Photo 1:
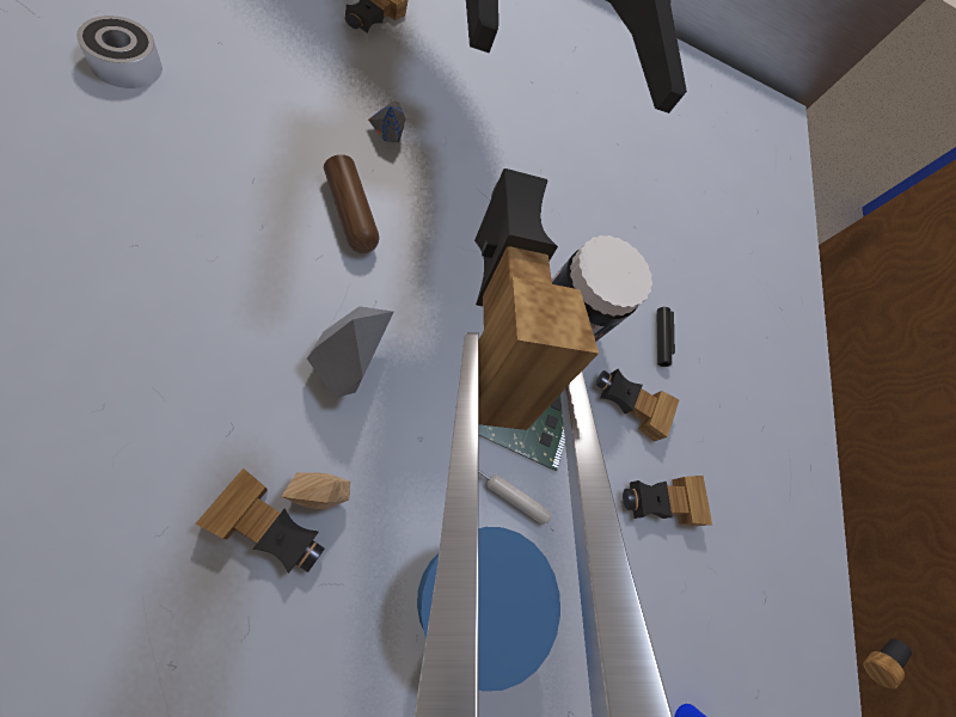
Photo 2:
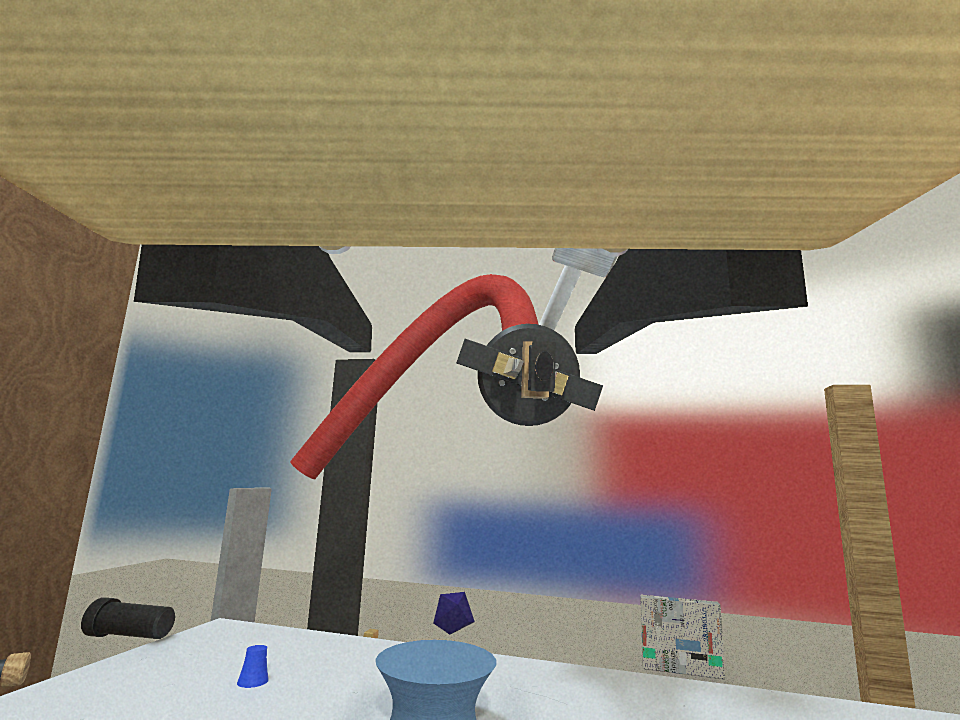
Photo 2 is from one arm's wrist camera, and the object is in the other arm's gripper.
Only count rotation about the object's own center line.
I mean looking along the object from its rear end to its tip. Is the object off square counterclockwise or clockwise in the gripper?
clockwise
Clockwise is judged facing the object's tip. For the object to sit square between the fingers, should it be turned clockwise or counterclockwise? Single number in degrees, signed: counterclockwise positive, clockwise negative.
-17
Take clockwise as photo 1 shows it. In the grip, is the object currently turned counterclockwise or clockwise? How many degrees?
clockwise, 17°
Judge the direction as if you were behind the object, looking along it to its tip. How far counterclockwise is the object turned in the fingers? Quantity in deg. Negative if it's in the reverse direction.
-17
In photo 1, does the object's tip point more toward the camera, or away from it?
away
